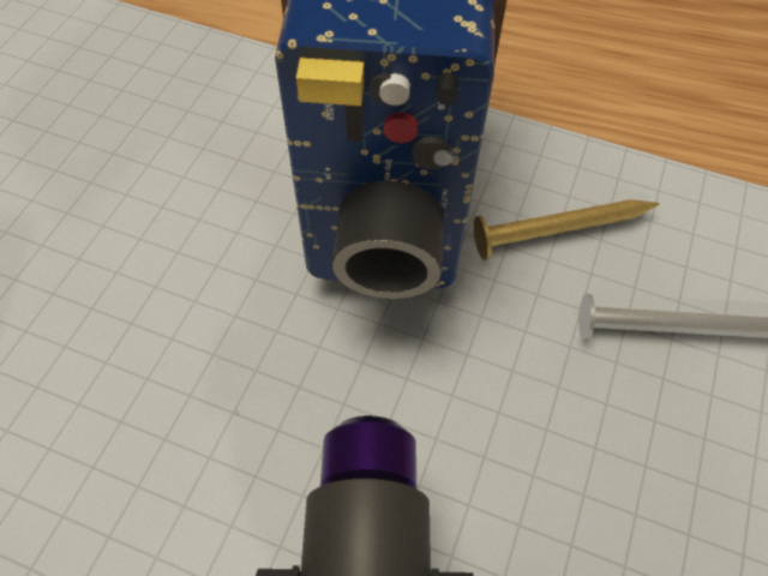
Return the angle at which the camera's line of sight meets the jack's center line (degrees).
58°
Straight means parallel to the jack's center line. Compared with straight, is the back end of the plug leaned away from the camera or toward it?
Toward the camera
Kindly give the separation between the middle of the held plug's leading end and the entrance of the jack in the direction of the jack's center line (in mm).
34.9 mm
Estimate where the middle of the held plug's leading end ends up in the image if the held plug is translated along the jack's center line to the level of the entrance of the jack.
(384, 273)
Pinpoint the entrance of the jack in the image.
(386, 271)
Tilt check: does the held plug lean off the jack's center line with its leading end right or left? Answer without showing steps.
Left
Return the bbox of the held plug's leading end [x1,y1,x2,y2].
[338, 415, 402, 443]
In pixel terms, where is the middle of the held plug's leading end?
(370, 430)
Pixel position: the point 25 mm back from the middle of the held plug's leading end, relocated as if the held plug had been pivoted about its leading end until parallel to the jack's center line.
(356, 570)
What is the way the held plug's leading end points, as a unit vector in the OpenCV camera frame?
[0.02, -0.80, 0.60]
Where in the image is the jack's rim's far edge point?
(384, 292)
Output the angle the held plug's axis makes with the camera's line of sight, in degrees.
64°
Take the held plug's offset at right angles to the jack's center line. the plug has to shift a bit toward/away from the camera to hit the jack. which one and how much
toward, 1.1 mm
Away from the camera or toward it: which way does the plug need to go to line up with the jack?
toward
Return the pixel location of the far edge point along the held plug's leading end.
(369, 443)
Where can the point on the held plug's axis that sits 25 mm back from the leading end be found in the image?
(365, 567)
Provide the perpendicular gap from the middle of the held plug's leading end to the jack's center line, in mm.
1.1 mm
